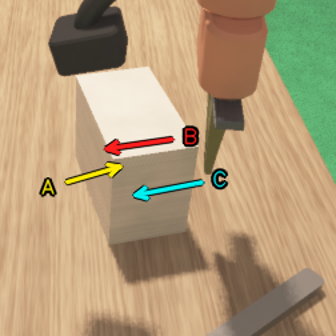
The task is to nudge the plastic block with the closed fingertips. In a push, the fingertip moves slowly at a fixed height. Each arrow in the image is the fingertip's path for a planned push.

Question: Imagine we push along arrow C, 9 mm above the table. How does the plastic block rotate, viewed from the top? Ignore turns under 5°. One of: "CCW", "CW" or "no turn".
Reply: CW
